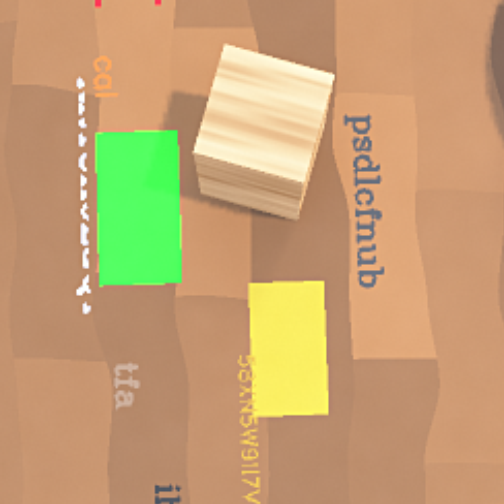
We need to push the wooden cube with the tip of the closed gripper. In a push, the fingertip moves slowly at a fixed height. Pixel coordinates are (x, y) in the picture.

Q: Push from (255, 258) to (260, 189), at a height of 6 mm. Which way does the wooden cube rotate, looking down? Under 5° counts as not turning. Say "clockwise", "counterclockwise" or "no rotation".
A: no rotation
